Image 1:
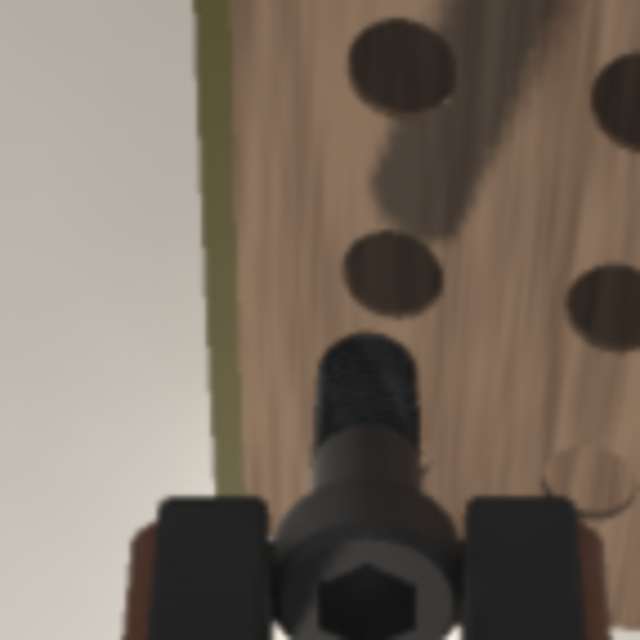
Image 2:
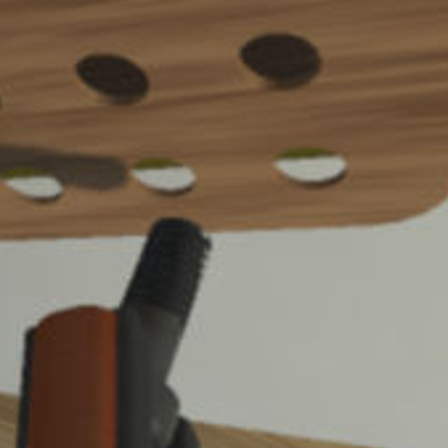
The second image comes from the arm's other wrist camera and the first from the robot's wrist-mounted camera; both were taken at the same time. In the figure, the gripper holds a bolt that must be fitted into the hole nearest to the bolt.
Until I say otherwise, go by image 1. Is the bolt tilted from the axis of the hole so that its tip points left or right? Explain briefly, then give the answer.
Tip at [367, 373]
30 mm back along its center line: [367, 570]
If it were straight, that would be at [291, 585]
The difference has a component of 65.6 px right
At about 12.29 px/mm, that's 65.6 / 12.29 = 5.3 mm
Its rear end leans asin(5.3 / 30) = 10° that way, so its tip points left
=> left
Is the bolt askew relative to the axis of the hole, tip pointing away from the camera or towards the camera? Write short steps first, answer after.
Tip at [367, 373]
30 mm back along its center line: [367, 570]
If it were straight, that would be at [291, 585]
The difference has a component of 33.4 px towards the camera
At about 8.71 px/mm, that's 33.4 / 8.71 = 3.8 mm
Its rear end leans asin(3.8 / 30) = 7° that way, so its tip points away from the camera
=> away
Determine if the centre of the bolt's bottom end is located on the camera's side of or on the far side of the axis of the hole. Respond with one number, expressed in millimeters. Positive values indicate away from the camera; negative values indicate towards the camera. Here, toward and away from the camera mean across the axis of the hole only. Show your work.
Image 1: tip at [367, 373], hole at [392, 275]
Image 2: tip at [181, 238], hole at [161, 178]
Let g be the gap along the axis, d the offset away from image 1's camera, and s the offset to the right in image 1
s ≈ 1.0 mm
In image 1 it looks 9.7 mm out along the axis: 0.56 g + 0.83 d = 9.7
In image 2 it looks 8.0 mm out along the axis: 0.84 g - 0.08 d - 0.54 s = 8.0
Solving: g = 10.6 mm, d = 4.5 mm
=> 4.5
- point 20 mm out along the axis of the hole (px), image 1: [349, 391]
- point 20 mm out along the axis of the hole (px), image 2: [141, 294]
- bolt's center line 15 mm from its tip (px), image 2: [152, 317]
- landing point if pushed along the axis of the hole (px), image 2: [191, 177]
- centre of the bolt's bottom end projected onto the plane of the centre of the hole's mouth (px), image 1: [388, 313]
